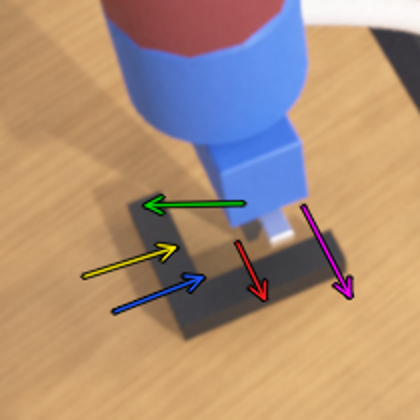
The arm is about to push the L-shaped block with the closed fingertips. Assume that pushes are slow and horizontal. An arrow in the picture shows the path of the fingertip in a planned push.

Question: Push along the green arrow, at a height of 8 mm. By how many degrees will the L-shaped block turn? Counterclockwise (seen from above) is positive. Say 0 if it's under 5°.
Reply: 11
